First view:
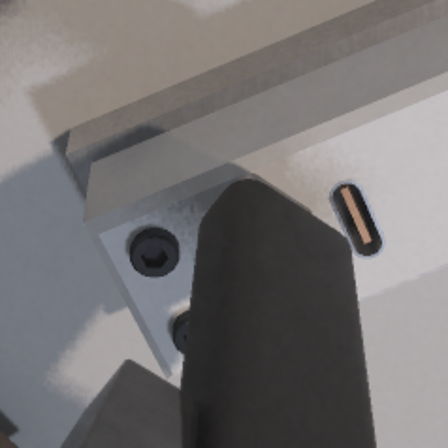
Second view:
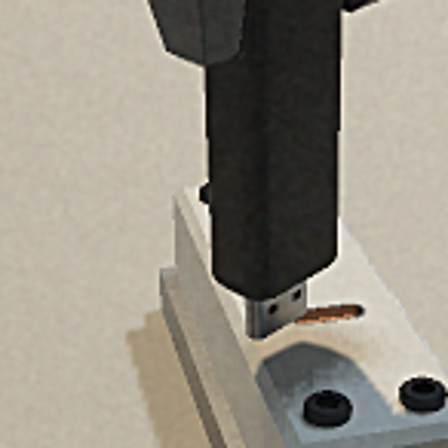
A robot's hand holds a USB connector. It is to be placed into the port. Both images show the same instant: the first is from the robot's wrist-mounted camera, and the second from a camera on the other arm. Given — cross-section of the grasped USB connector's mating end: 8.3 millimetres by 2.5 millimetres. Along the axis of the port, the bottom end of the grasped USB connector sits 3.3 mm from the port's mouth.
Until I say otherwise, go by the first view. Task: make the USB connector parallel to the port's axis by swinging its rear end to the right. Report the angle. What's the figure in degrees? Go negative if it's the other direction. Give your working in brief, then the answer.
Tip at x=275, y=199
30 mm back along its center line: x=276, y=414
If it were straight, that would be at x=312, y=416
The difference has a component of 33.9 px to the left
At about 14.48 px/mm, that's 33.9 / 14.48 = 2.3 mm
Its rear end leans asin(2.3 / 30) = 4° that way, so its tip points to the right
Answer: 4
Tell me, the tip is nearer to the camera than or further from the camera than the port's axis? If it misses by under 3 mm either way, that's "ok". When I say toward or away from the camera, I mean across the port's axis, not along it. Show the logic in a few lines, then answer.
The first view: tip at x=275, y=199, port at x=357, y=219
The second view: tip at x=276, y=323, port at x=326, y=314
Let g be the gap along the axis, d the offset away from the first view's camera, and s the offset to the right in the first view
s ≈ -7.3 mm
In the first view it looks -3.9 mm out along the axis: 0.52 g + 0.85 d + 0.05 s = -3.9
In the second view it looks -1.1 mm out along the axis: 0.87 g + 0.06 d + 0.5 s = -1.1
Solving: g = 3.4 mm, d = -6.2 mm
Answer: Nearer
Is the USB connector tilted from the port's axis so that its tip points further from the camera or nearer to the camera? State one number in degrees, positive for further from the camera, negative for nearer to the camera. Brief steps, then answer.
If it were straight, the USB connector would be seen about 30° from end-on
It's seen about 29° from end-on
Its rear end leans 30 - 29 = 1° nearer to the camera, so its tip points further from the camera
Answer: 1
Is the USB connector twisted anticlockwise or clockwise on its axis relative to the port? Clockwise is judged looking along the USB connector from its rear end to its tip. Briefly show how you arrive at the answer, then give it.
Across its tip, its midline runs from x=239, y=176 to x=309, y=222
Matched to the port, that would run from x=258, y=163 to x=291, y=235
So it's rolled about 32° anticlockwise
Answer: Anticlockwise
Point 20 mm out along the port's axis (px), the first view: x=395, y=345
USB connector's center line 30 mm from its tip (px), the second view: x=273, y=64
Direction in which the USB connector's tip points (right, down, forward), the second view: [-0.06, 0.83, 0.55]
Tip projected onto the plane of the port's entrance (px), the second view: x=276, y=349
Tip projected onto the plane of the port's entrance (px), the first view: x=272, y=183
